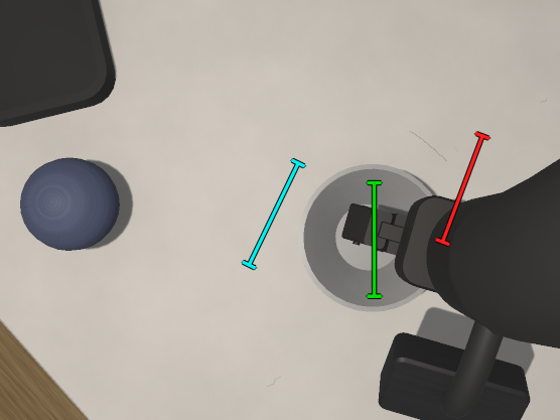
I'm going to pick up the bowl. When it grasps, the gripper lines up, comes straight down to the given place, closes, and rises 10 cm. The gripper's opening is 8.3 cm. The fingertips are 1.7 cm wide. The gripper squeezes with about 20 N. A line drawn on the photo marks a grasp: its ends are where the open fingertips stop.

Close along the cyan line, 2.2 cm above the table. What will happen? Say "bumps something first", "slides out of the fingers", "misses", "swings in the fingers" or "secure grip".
misses
